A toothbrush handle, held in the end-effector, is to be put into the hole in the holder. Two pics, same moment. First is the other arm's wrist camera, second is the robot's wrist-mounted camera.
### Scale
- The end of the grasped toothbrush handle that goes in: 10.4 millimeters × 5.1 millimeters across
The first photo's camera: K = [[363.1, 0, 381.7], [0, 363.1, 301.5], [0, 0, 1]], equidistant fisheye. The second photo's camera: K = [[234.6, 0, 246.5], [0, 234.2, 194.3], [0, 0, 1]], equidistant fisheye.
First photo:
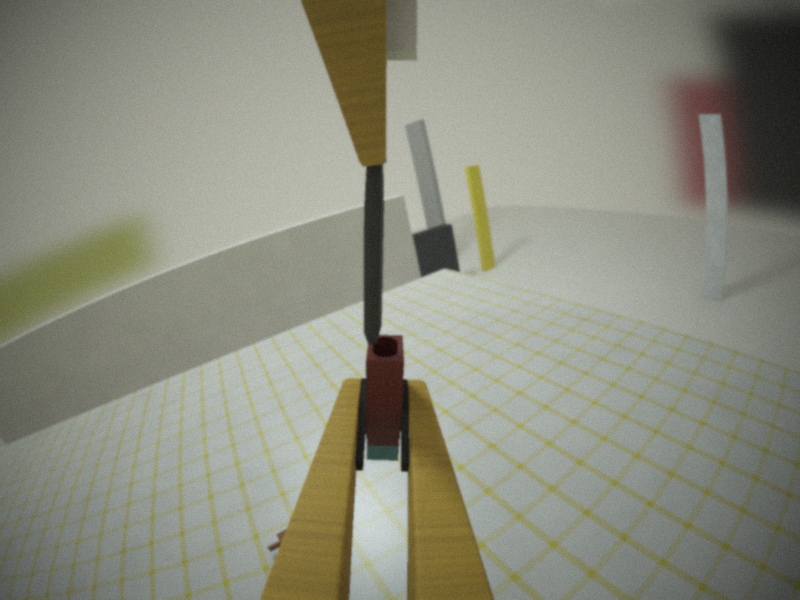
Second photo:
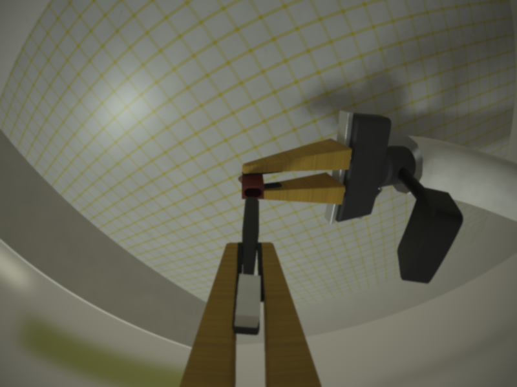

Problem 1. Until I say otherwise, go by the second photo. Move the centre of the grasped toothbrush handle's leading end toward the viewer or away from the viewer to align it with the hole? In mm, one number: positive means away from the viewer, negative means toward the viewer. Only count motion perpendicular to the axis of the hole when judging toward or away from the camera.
-4.0

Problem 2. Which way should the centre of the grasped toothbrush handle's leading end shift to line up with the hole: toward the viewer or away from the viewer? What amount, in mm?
toward, 4.0 mm

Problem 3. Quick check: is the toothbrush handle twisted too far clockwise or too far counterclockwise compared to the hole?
clockwise

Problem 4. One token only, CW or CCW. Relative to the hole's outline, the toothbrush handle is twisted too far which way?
CW

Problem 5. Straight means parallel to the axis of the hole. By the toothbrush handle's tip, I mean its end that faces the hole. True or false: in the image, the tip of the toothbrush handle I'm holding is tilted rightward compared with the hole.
True

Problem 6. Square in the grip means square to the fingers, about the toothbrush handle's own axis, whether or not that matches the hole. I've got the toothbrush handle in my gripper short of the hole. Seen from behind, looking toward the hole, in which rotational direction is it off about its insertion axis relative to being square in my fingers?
Clockwise

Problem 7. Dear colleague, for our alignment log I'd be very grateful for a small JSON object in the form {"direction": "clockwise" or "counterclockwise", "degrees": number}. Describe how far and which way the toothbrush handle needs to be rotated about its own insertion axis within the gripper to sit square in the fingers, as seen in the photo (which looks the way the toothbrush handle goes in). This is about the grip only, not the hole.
{"direction": "counterclockwise", "degrees": 6}
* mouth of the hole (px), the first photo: (385, 346)
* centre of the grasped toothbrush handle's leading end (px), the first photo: (372, 339)
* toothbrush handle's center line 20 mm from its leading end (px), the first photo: (373, 279)
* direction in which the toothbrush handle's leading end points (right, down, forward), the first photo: [-0.02, 0.94, 0.35]
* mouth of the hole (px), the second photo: (252, 192)
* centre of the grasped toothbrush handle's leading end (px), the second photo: (252, 198)
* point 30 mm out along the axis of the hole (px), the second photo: (253, 214)
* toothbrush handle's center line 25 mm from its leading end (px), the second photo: (251, 217)
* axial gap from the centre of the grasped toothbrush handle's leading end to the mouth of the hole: 1.9 mm
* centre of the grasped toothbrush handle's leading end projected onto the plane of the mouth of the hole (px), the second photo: (252, 197)
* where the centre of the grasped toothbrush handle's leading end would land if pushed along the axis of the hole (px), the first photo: (372, 345)

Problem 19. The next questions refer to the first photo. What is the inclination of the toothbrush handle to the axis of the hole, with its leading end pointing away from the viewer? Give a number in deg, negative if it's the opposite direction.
-2

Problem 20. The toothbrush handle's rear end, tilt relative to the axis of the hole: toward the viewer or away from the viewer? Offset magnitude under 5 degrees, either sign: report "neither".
neither

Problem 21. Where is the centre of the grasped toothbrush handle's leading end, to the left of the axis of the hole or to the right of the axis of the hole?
left

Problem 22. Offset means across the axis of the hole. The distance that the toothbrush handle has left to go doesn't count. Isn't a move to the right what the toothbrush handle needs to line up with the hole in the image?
Yes

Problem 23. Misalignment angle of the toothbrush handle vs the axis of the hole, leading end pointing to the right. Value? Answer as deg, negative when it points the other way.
0
